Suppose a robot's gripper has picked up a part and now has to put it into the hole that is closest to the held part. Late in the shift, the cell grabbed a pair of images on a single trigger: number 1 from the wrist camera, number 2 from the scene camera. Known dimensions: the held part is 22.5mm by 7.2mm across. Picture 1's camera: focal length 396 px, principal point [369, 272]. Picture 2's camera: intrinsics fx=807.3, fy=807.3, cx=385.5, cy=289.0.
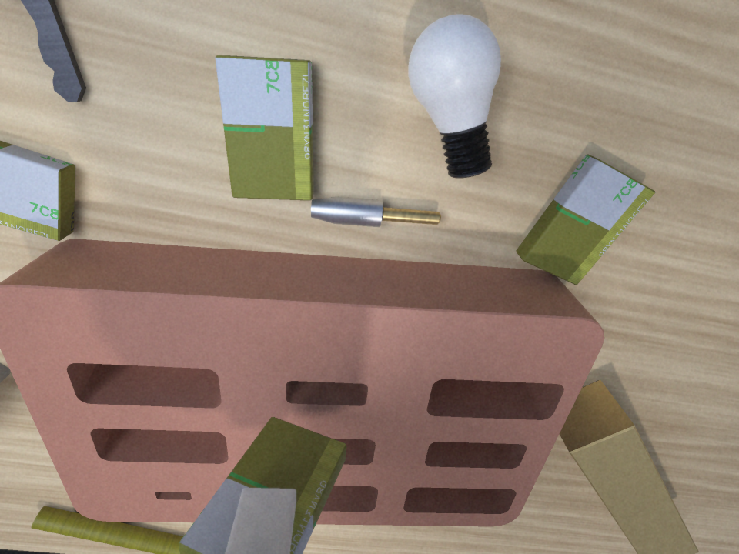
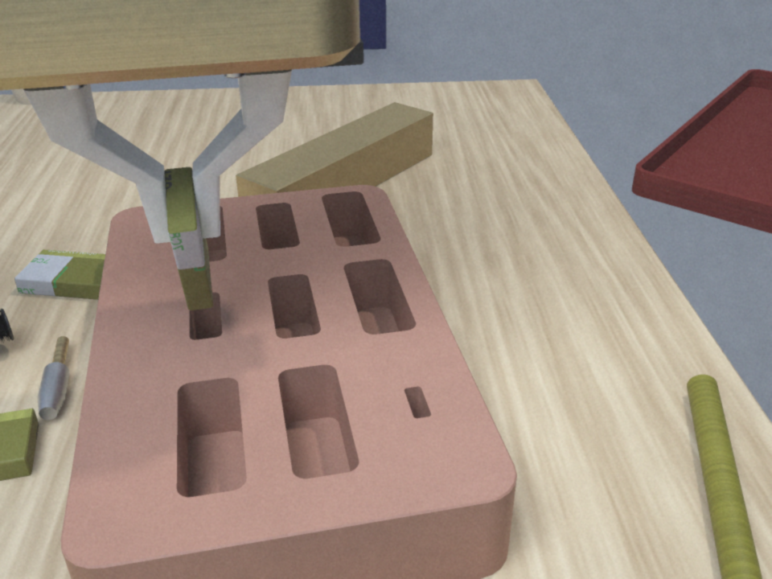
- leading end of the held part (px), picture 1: [308, 437]
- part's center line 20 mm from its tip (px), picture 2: [188, 235]
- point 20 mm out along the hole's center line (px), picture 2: [196, 259]
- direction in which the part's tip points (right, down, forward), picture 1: [0.33, -0.42, 0.85]
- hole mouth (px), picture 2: [205, 315]
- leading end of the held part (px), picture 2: [198, 278]
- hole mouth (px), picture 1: [326, 393]
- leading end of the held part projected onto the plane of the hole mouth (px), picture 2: [205, 322]
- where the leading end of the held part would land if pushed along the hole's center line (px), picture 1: [313, 393]
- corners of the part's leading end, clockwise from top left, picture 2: [183, 250], [208, 247], [213, 308], [188, 311]

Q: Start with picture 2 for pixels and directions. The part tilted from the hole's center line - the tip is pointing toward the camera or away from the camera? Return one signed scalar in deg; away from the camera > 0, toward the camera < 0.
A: 21

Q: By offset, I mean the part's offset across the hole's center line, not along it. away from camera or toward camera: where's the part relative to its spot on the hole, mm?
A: toward camera, 4 mm
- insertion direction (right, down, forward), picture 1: [-0.04, -0.49, 0.87]

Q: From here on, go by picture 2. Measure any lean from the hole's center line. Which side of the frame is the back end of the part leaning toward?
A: Left

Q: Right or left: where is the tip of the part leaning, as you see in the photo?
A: right

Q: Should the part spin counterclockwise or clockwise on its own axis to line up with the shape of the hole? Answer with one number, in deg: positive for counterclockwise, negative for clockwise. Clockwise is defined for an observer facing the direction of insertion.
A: 0
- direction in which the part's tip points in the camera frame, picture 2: [-0.05, 0.58, 0.81]
